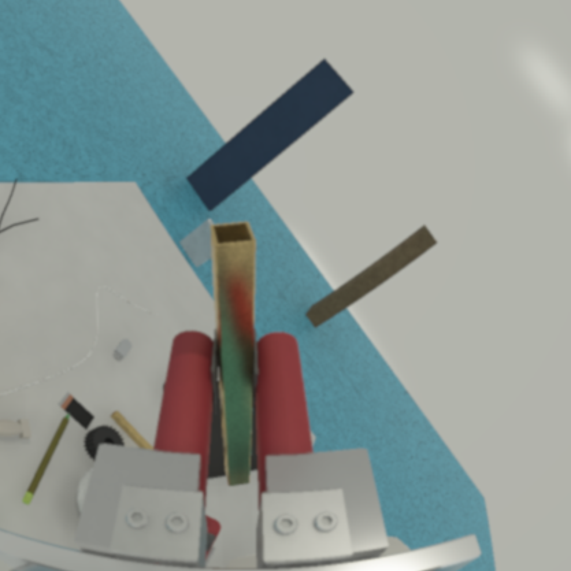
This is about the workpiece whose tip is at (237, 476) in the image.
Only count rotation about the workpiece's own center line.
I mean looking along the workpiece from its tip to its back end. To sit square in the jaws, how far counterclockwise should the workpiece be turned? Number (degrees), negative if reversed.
10

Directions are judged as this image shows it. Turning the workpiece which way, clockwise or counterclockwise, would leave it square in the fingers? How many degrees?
clockwise, 10°
